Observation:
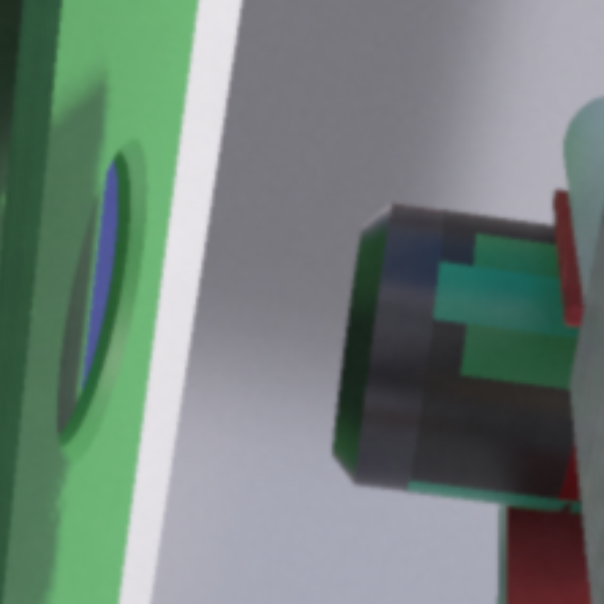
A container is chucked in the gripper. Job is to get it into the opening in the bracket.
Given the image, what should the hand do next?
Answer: Tilt the container's rear end 3.4° down in the image, pivoting on its leading end. Shift the container 0.6 mm down in the image and 3.1 mm away from the camera. Then guide it straight in.
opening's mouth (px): (106, 301)
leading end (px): (347, 340)
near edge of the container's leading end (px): (344, 339)
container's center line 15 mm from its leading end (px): (539, 366)
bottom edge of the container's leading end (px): (332, 456)
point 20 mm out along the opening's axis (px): (357, 350)
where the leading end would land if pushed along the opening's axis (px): (99, 292)
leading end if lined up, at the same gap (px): (347, 348)
